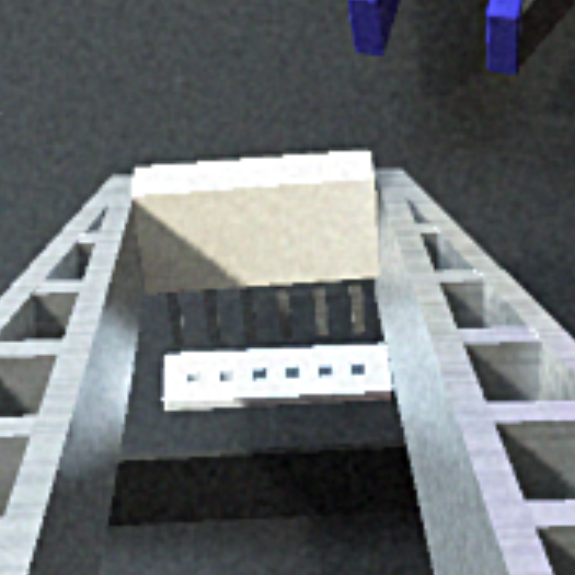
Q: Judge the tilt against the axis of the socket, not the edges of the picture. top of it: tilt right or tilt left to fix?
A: right

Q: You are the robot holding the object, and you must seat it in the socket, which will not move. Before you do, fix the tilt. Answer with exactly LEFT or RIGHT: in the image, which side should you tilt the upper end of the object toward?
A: RIGHT

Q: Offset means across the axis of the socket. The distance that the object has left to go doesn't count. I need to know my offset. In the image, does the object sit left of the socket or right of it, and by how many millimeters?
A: Left of it, 1.0 mm

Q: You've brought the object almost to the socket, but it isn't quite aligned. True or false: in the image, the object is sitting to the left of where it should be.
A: True

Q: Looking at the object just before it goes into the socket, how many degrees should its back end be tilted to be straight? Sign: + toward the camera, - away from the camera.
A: +3°

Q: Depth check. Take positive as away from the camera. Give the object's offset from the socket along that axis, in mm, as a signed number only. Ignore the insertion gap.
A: -9.6

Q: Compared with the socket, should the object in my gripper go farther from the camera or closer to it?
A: It should go farther from the camera.

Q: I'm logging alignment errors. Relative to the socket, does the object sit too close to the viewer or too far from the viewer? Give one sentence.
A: It sits too close to the viewer.
